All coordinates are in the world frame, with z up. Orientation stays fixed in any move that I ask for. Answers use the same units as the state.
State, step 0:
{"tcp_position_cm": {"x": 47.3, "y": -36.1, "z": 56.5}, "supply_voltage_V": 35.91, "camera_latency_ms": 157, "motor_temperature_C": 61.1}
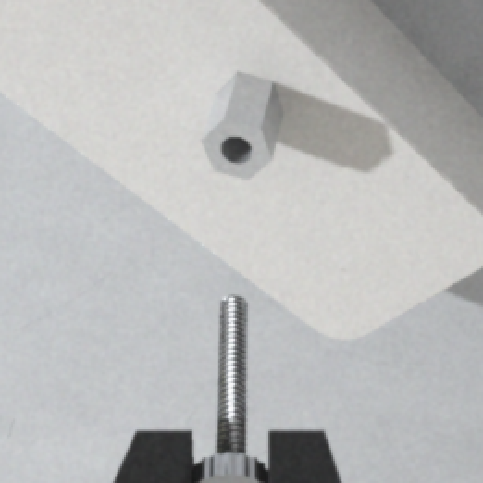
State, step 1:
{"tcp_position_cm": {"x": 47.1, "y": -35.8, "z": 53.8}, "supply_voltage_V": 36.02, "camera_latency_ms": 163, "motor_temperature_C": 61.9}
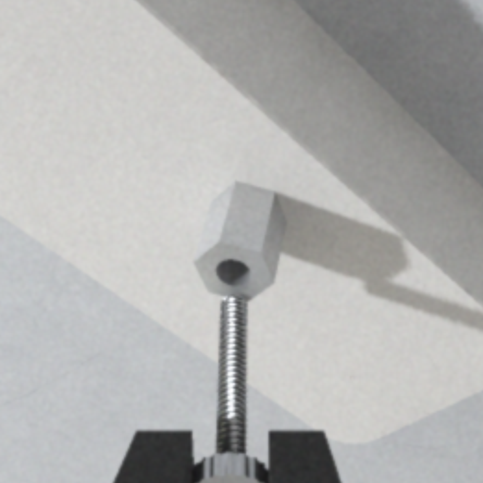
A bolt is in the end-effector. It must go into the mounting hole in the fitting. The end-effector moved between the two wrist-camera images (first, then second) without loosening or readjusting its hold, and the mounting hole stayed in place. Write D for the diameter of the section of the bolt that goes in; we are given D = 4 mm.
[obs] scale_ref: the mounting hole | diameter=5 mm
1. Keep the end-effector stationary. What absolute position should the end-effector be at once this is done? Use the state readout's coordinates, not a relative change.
{"x": 47.1, "y": -35.8, "z": 53.8}

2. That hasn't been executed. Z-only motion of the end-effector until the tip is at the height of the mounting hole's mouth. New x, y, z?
{"x": 47.1, "y": -35.8, "z": 53.8}

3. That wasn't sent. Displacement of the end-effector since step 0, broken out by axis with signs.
{"x": -0.2, "y": 0.3, "z": -2.7}
